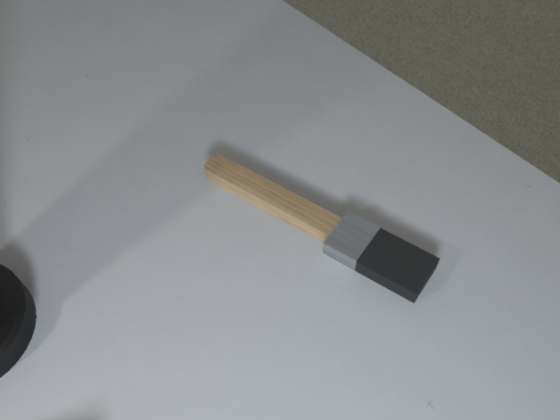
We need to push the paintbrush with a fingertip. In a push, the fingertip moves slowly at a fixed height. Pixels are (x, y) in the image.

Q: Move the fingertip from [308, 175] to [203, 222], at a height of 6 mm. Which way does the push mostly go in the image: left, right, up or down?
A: left

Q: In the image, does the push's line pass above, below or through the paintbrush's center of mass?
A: Above it

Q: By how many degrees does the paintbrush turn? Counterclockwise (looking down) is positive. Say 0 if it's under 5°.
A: 31
